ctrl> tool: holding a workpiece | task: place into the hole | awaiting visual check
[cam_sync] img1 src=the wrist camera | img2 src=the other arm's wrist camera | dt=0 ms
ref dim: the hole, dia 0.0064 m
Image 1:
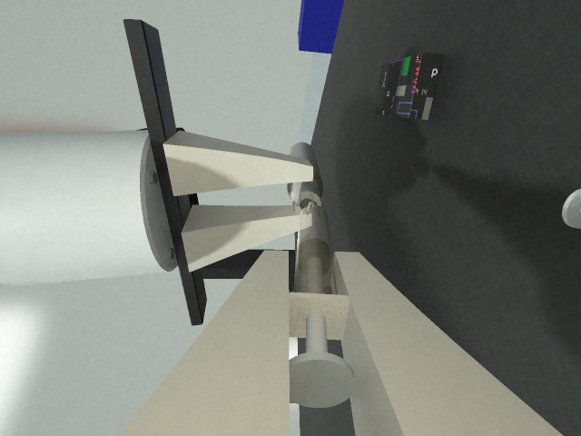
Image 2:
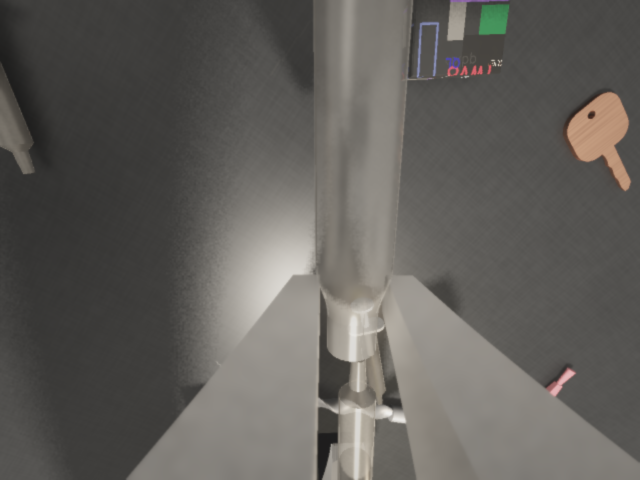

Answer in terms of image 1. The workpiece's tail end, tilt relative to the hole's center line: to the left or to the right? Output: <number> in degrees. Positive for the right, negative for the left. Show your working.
Tip at (312, 205)
50 mm back along its center line: (314, 279)
If it were straight, that would be at (324, 280)
The difference has a component of 9.3 px to the left
At about 3.78 px/mm, that's 9.3 / 3.78 = 2.5 mm
Its tail end leans asin(2.5 / 50) = 3° that way, so its tip points to the right
So: -3
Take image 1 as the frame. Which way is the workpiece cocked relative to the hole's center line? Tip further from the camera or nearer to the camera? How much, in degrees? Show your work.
If it were straight, the workpiece would be seen about 24° from end-on
It's seen about 23° from end-on
Its tail end leans 24 - 23 = 1° nearer to the camera, so its tip points further from the camera
So: 1° further
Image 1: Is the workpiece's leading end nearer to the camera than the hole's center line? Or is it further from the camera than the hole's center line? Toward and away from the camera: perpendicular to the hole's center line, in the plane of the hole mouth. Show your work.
Image 1: tip at (312, 205), hole at (306, 204)
Image 2: tip at (358, 357), hole at (351, 345)
Let g be the gap along the axis, d the offset away from image 1's camera, and s the offset to the right in image 1
s ≈ 2.6 mm
In image 1 it looks 0.4 mm out along the axis: 0.4 g + 0.92 d - 0.02 s = 0.4
In image 2 it looks 3.3 mm out along the axis: 0.81 g - 0.02 d - 0.58 s = 3.3
Solving: g = 5.9 mm, d = -2.1 mm
So: Nearer
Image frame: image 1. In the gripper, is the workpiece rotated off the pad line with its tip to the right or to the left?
Right
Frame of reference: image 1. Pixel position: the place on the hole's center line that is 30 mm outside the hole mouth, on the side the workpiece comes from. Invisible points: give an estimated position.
(310, 238)
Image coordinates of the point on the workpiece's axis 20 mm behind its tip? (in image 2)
(356, 417)
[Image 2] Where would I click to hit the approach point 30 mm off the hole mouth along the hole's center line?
(348, 432)
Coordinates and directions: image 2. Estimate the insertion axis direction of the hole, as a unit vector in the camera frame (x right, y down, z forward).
[0.01, -0.96, -0.29]
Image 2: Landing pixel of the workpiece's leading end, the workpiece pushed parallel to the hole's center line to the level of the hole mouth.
(359, 339)
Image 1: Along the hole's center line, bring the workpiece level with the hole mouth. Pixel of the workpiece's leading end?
(312, 200)
